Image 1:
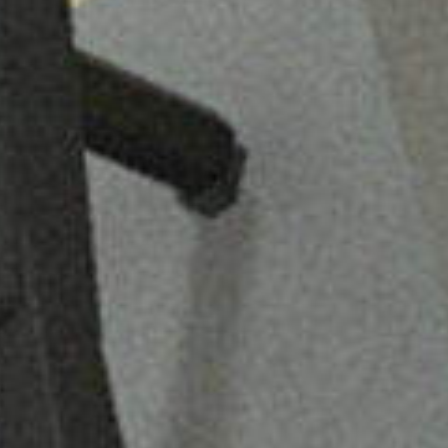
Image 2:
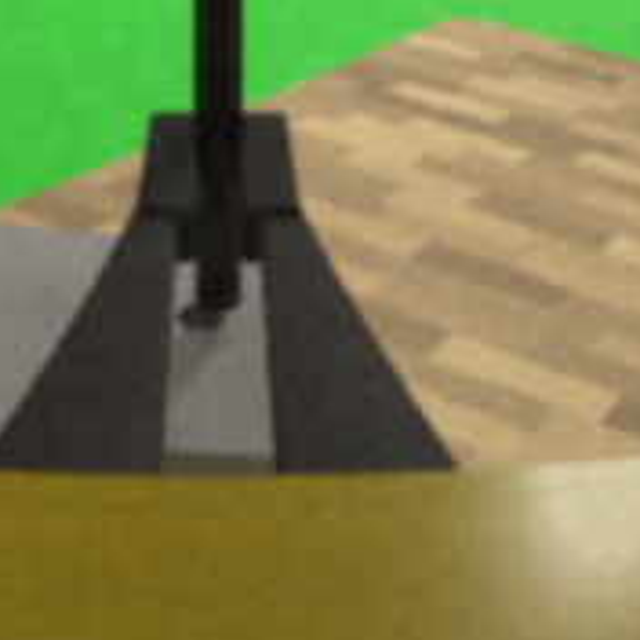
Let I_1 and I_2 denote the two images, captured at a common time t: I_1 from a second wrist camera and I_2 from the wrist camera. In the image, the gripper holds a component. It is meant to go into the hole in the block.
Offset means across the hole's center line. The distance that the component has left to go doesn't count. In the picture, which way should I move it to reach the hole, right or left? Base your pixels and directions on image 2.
left
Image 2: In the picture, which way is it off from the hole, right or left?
right
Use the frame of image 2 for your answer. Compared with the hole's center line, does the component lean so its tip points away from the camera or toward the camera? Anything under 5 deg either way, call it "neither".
neither
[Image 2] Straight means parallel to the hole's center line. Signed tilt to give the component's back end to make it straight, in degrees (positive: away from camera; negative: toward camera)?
-3.3°
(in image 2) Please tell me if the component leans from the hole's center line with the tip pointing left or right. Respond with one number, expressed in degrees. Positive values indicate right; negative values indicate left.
4.1
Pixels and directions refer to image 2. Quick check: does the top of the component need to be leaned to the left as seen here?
No.
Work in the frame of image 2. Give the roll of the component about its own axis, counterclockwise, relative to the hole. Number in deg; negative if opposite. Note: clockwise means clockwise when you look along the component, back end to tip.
0.0
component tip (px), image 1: (206, 155)
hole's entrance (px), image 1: (208, 178)
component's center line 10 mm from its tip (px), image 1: (102, 108)
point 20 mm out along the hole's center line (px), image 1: (12, 87)
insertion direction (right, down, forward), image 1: [0.79, 0.36, 0.49]
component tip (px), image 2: (218, 303)
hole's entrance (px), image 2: (200, 316)
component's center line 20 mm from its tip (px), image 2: (218, 178)
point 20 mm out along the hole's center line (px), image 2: (209, 197)
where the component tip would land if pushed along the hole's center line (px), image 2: (216, 319)
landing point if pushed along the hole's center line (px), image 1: (233, 167)
